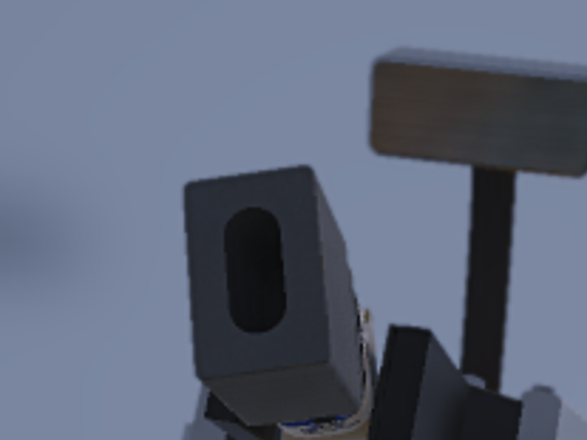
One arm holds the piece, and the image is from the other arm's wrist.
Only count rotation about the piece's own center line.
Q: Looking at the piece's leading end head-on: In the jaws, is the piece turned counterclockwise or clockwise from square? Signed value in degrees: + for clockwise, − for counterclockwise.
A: -17

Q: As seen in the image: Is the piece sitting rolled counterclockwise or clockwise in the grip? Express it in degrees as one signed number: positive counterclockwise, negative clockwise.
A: +17

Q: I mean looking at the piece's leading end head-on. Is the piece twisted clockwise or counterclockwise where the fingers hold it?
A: counterclockwise

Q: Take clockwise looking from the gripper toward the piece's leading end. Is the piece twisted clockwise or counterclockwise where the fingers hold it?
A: clockwise
